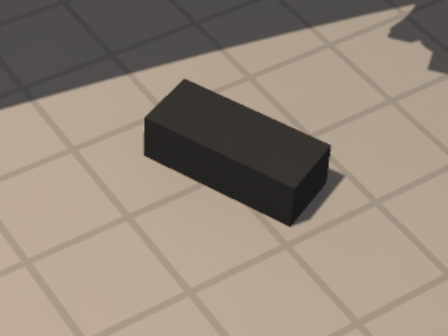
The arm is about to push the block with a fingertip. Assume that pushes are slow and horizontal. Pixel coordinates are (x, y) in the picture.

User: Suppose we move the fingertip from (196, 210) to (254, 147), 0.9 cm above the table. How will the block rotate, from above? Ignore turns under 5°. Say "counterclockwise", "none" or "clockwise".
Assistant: counterclockwise
